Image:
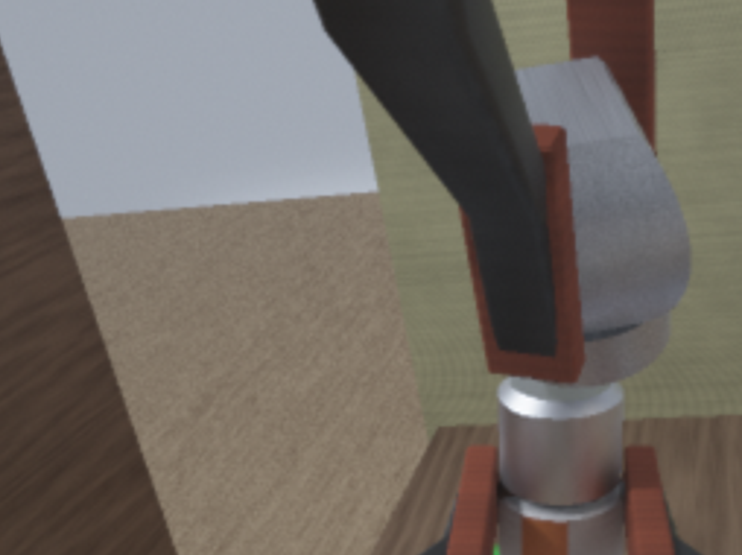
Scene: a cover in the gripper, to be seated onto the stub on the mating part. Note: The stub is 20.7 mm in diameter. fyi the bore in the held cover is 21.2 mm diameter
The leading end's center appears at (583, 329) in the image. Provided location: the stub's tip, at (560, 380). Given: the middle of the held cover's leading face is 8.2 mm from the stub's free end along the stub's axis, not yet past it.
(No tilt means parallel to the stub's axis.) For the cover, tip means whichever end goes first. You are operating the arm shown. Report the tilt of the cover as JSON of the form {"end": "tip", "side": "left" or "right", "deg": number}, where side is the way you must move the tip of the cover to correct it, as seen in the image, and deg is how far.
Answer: {"end": "tip", "side": "left", "deg": 4}
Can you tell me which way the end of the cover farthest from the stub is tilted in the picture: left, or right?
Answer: Left
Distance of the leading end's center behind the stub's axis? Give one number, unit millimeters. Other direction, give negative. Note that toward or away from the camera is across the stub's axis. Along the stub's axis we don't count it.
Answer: 1.6
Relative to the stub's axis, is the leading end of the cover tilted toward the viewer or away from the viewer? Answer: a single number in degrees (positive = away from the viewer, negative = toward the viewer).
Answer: 19
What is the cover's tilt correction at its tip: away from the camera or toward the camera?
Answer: The tip needs 19° toward the camera.
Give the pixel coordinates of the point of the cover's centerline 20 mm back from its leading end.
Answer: (574, 225)
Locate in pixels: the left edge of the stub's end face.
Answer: (509, 379)
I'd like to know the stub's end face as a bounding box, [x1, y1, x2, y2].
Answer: [509, 360, 611, 401]
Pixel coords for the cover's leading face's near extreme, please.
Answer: (586, 388)
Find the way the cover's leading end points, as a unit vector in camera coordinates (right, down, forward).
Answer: [0.08, 0.74, 0.67]
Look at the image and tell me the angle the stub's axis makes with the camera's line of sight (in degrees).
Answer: 66
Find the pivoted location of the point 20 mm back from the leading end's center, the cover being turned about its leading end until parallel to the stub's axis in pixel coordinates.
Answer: (584, 207)
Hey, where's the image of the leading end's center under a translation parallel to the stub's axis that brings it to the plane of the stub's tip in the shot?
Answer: (583, 376)
